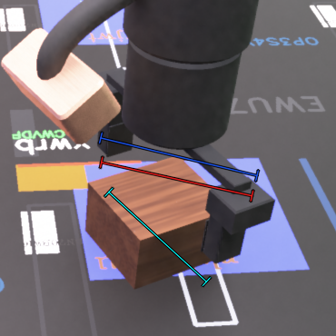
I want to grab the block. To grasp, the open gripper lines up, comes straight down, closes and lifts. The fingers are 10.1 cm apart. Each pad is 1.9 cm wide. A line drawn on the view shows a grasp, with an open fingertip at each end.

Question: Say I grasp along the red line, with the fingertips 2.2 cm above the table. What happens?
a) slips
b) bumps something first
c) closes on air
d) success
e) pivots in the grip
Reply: a
